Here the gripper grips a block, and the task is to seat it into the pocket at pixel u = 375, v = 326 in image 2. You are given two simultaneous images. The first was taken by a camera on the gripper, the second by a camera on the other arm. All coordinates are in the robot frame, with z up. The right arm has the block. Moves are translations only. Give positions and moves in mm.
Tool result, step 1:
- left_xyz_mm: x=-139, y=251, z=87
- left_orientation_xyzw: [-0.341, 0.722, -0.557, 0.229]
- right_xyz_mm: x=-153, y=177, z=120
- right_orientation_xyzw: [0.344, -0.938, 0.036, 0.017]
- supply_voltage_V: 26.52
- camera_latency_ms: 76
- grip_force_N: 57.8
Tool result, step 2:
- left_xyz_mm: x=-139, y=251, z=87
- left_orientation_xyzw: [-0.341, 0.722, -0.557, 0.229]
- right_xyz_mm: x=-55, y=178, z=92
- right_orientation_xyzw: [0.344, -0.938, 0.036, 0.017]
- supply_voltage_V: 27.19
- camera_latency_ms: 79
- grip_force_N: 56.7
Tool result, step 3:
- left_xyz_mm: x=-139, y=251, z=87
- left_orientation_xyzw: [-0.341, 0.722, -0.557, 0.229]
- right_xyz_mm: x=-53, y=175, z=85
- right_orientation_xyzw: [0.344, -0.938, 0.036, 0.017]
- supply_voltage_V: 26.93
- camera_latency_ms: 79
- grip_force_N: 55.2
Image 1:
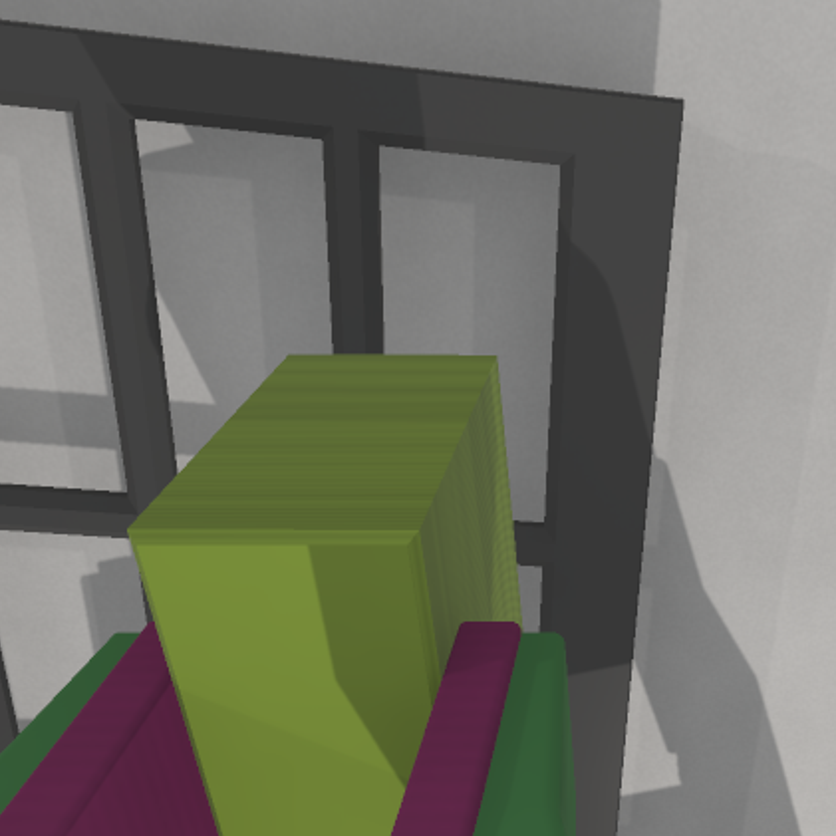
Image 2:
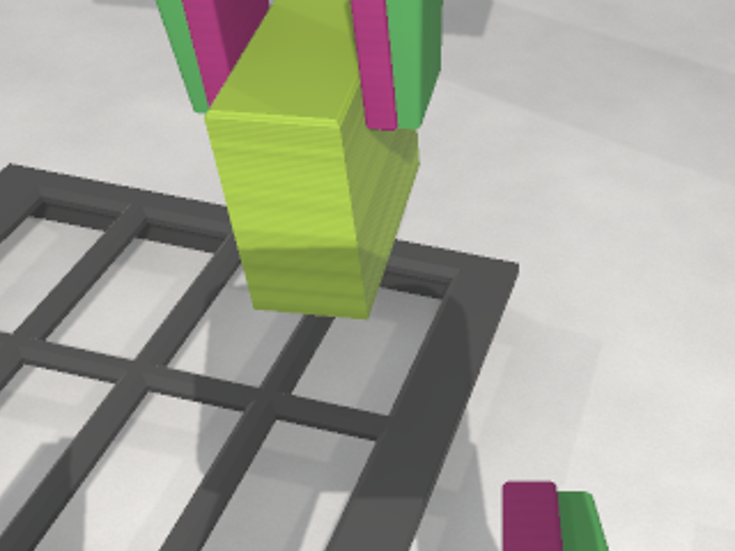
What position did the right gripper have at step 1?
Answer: x=-153, y=177, z=120
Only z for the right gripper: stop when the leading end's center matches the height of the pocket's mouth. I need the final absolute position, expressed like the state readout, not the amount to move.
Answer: x=-53, y=175, z=48
